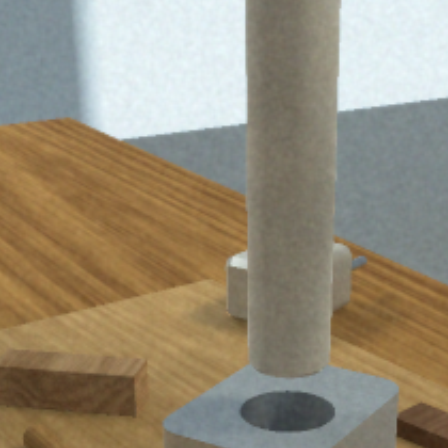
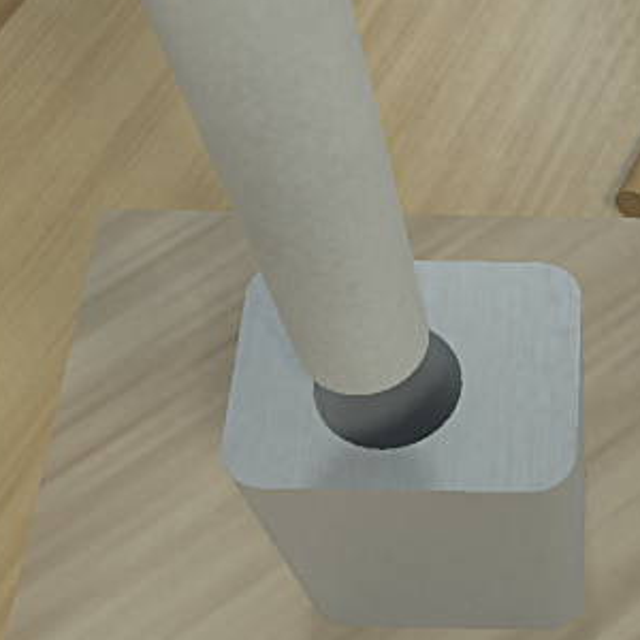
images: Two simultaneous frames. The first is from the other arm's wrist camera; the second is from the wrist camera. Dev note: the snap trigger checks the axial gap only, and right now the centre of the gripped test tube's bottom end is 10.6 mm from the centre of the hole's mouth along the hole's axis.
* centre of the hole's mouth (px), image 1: [287, 410]
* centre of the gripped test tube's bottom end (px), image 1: [288, 363]
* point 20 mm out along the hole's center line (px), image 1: [288, 314]
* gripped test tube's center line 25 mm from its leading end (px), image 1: [290, 234]
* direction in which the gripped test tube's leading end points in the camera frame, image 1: [0.01, 0.88, 0.48]
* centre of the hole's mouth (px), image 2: [387, 383]
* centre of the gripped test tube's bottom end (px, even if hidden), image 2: [364, 341]
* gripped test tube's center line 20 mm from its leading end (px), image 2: [327, 231]
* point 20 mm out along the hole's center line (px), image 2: [357, 288]
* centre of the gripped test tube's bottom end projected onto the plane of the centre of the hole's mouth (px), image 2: [379, 388]
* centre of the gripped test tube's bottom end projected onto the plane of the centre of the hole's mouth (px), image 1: [288, 413]
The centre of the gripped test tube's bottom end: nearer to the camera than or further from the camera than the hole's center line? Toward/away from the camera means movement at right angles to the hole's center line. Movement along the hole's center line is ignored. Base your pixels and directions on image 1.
nearer
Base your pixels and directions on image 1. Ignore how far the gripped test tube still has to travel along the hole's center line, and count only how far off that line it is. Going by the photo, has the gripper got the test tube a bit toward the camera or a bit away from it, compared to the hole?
A bit toward the camera, 1.2 mm.
